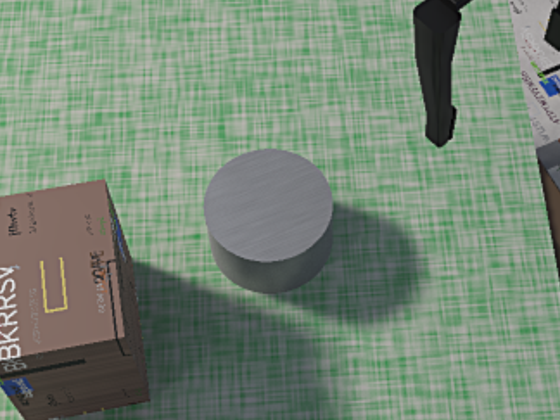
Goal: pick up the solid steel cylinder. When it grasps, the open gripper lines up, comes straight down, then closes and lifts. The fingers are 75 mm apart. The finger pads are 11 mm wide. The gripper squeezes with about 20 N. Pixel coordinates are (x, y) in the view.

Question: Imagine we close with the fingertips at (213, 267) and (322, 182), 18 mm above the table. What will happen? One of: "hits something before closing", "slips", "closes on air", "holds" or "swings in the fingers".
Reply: holds
